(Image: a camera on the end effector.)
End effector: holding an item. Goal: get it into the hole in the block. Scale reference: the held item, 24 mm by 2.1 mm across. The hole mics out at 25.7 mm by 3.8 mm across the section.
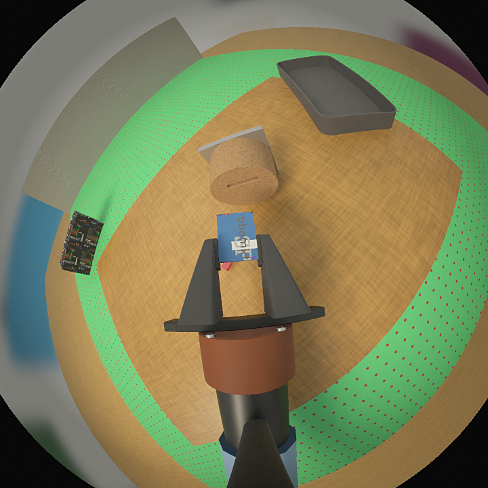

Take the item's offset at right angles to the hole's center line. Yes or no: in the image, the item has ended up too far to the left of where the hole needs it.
Yes
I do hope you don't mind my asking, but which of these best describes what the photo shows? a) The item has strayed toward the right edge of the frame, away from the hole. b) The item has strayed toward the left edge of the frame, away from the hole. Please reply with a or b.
b
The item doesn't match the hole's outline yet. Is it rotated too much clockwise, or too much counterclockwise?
It's rotated too much clockwise.
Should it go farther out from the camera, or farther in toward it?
Farther out from the camera, 9.9 mm.
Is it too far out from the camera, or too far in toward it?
Too far in toward the camera, 9.9 mm.
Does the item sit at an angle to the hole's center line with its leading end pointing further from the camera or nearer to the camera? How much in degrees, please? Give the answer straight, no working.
Nearer, 1°
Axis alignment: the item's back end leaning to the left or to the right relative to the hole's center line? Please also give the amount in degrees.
0°
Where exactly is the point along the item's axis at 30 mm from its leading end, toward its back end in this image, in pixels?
(238, 258)
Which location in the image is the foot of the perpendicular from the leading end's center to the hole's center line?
(246, 218)
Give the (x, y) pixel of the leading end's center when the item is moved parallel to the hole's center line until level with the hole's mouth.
(232, 175)
